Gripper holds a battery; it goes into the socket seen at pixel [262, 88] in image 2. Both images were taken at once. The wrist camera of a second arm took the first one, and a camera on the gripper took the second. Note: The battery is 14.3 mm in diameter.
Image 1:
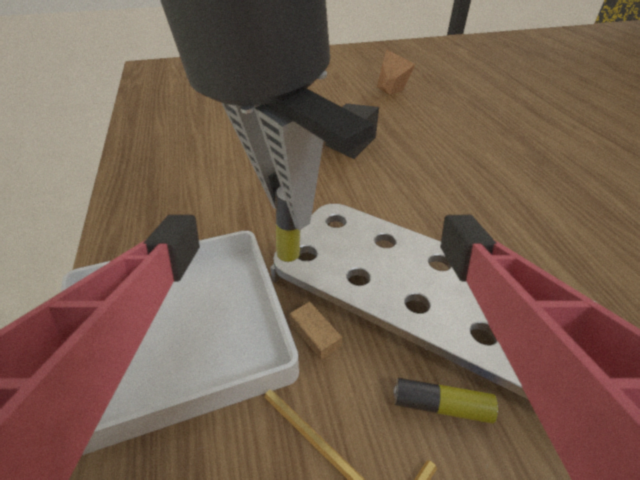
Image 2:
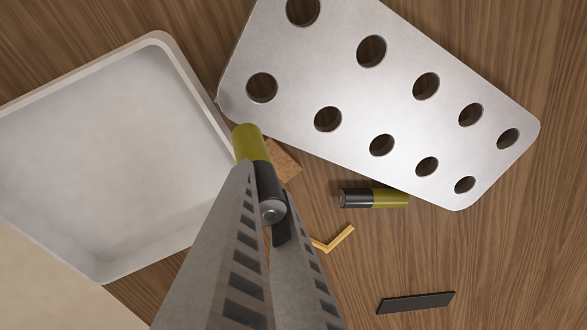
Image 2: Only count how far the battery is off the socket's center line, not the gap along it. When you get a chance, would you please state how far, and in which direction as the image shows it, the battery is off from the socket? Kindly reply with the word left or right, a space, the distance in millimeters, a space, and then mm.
left 12.8 mm

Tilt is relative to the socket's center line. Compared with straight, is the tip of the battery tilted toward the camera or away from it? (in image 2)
The tip is tilted 6° toward the camera.

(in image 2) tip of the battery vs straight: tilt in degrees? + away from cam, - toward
-6°

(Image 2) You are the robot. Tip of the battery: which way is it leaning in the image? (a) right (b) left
b

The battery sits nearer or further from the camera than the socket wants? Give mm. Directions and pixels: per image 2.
Further, 14.5 mm.
